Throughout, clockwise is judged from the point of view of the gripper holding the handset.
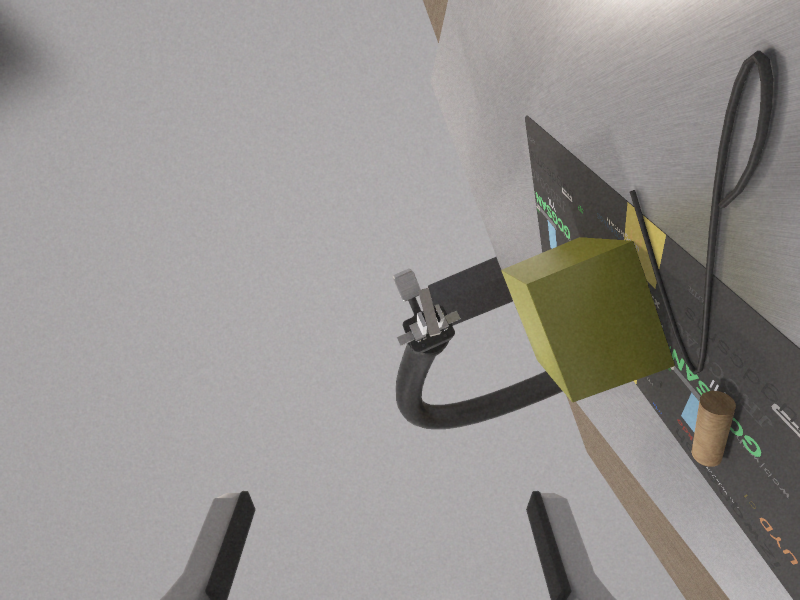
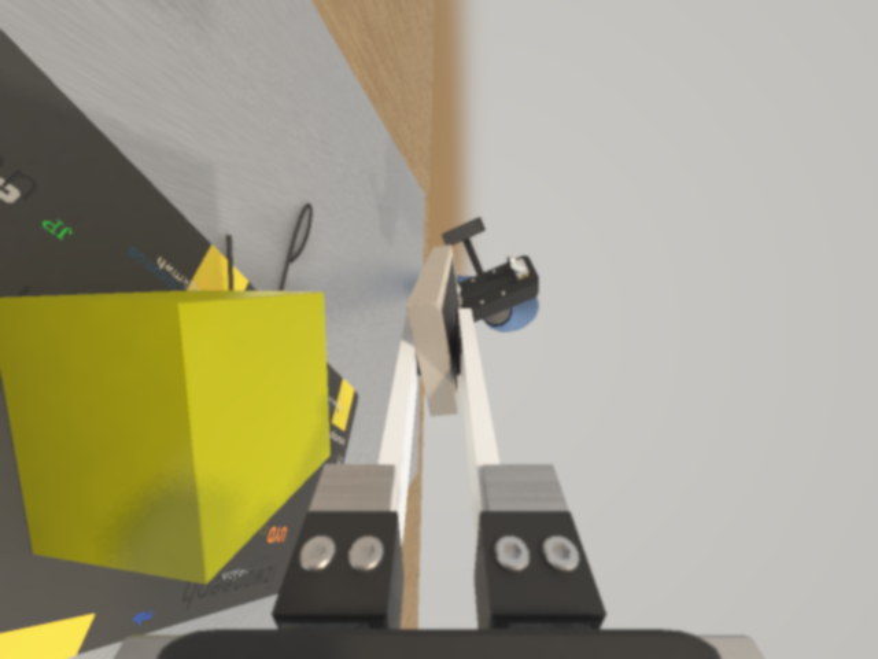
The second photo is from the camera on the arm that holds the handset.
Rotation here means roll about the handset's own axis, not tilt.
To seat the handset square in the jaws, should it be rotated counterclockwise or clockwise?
clockwise
